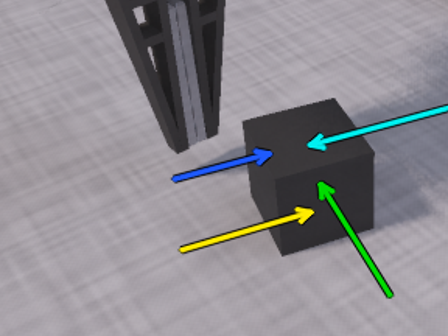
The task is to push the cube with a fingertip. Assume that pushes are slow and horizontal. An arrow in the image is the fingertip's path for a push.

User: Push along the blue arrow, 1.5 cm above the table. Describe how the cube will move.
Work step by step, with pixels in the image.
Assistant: The push goes from (174, 179) to (269, 153).
In the image, it goes mostly right.
The center of mass is at (308, 175). Projected to the push's height, it's at (307, 157).
The push's line passes above the center of mass.
Pushing right, above the center of mass, turns it clockwise.
Answer: It slides, and turns clockwise by about 20° (seen from above).
